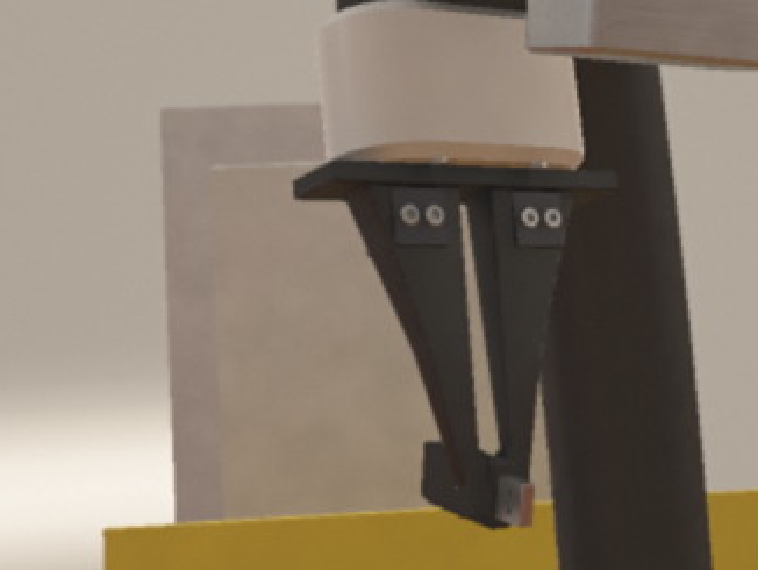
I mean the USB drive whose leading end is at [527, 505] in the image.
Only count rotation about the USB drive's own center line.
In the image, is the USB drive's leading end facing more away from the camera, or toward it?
Toward
